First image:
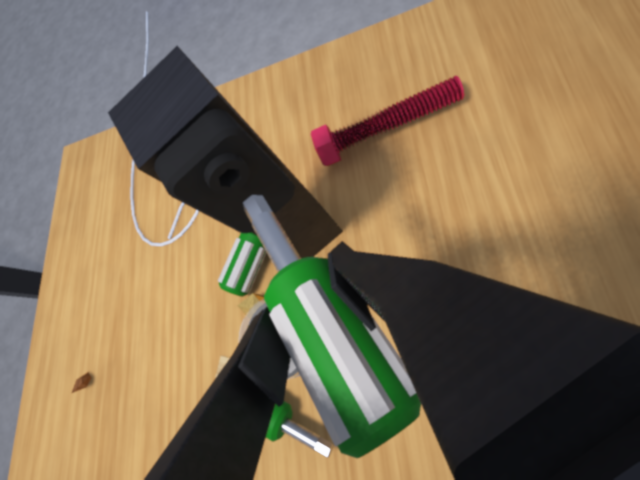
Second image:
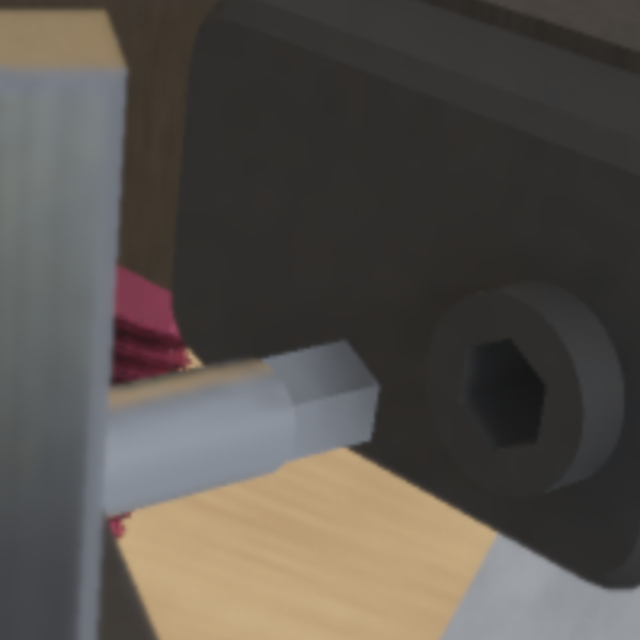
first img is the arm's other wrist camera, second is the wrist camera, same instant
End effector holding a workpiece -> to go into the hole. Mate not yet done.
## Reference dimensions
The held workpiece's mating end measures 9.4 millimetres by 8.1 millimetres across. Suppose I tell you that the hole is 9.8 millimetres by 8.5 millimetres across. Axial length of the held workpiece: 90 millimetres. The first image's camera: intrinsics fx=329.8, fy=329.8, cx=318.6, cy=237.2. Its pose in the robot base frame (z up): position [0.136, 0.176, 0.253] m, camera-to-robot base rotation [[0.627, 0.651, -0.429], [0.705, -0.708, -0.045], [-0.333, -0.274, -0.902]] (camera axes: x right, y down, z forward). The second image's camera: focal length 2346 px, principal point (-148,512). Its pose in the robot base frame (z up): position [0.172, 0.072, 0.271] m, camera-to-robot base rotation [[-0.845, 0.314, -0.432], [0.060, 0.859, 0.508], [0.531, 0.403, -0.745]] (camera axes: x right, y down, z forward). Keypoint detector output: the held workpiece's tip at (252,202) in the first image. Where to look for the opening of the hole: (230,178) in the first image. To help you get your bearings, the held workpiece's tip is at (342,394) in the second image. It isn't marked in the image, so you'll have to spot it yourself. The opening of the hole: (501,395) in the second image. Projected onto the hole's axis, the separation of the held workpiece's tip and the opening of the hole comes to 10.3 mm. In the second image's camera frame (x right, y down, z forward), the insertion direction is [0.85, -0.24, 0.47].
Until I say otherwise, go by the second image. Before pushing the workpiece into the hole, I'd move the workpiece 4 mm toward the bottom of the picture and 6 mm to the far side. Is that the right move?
Not yet. That move goes the wrong way. Tilt the workpiece's rear end 4.9 degrees to the far side, pivoting on its tip. Move the workpiece 4 mm toward the bottom of the picture and 6 mm to the near side. Then push it straight in.
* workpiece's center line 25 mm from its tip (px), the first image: (280,250)
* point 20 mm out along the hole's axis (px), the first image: (254,213)
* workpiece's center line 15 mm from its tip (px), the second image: (204,428)
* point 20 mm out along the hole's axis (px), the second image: (311,452)
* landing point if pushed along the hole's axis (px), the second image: (436,366)
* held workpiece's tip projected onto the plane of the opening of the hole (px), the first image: (240,185)
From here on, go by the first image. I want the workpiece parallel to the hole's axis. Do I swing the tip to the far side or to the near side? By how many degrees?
near side, 2.3 degrees
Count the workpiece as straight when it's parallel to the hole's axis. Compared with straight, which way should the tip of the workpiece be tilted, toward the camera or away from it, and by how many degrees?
Toward the camera, 2.3°
